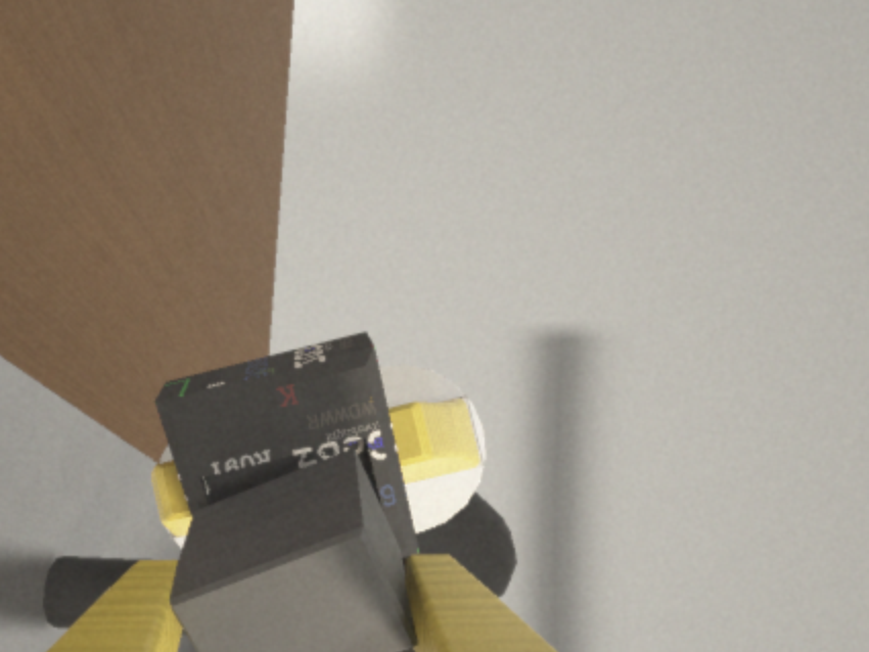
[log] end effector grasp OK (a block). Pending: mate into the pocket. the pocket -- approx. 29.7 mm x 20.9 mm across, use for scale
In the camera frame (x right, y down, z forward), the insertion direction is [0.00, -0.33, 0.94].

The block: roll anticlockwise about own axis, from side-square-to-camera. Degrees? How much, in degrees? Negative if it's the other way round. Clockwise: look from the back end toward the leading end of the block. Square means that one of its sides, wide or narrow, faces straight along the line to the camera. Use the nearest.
26.3

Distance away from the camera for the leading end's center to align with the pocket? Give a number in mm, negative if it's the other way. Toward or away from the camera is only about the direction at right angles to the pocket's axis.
0

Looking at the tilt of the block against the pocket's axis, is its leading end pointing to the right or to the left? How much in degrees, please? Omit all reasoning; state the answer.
right, 2.2 deg

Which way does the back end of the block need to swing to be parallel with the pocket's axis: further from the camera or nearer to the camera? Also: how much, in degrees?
nearer, 3.4 deg

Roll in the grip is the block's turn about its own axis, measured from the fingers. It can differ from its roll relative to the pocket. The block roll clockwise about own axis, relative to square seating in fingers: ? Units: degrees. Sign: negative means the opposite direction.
-23.4

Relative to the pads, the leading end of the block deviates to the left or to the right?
right

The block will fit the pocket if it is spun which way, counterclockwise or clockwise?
clockwise

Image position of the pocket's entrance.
(296, 511)

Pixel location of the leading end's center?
(297, 527)

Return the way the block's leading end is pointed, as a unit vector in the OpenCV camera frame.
[0.04, -0.39, 0.92]

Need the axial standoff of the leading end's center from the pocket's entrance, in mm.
6 mm

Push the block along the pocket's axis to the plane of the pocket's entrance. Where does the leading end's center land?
(296, 512)

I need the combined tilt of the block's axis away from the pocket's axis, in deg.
4.0 deg
